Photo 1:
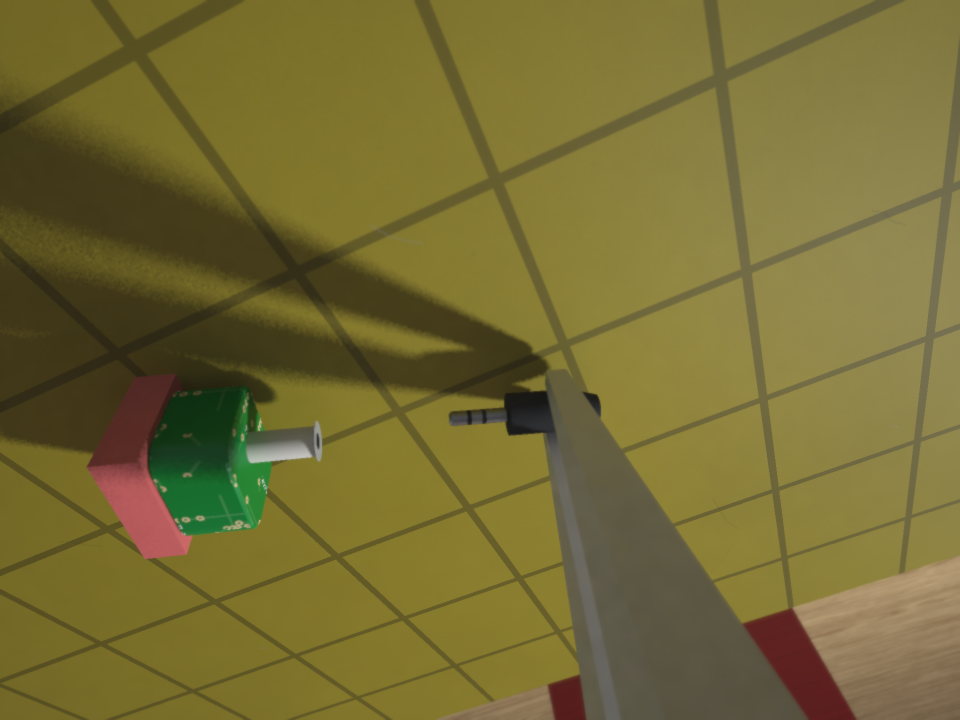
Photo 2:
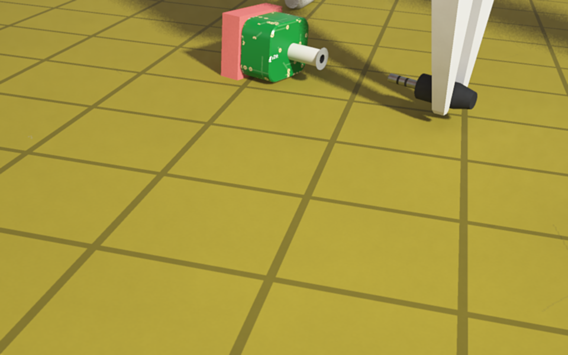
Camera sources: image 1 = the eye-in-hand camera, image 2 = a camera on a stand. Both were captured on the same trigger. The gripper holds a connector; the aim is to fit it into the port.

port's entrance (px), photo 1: (317, 441)
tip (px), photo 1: (449, 419)
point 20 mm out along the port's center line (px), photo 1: (404, 432)
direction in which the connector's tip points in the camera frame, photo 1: [-0.99, 0.07, -0.12]
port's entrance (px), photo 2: (322, 58)
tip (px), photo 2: (389, 77)
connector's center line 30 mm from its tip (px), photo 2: (458, 96)
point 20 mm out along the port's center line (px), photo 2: (363, 69)
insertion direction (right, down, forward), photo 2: [-0.82, -0.29, 0.50]
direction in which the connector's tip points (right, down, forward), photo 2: [-0.80, -0.31, 0.52]
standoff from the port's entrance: 30.6 mm
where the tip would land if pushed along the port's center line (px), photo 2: (324, 61)
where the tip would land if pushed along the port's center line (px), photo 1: (316, 431)
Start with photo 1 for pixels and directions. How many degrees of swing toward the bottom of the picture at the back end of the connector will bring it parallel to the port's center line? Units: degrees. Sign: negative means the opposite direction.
-1
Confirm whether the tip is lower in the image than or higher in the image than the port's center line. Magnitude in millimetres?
higher, 2.2 mm
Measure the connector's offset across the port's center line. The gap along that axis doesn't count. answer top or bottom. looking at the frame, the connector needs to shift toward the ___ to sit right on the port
bottom
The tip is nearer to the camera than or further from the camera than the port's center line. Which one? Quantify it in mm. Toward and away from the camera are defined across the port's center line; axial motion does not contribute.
nearer, 0.4 mm
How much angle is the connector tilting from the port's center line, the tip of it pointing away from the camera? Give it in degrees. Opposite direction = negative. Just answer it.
-2
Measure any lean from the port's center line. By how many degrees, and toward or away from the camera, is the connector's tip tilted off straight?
2 degrees, toward the camera.
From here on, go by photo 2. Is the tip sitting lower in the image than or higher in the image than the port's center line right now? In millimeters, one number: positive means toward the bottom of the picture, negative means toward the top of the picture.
0.6
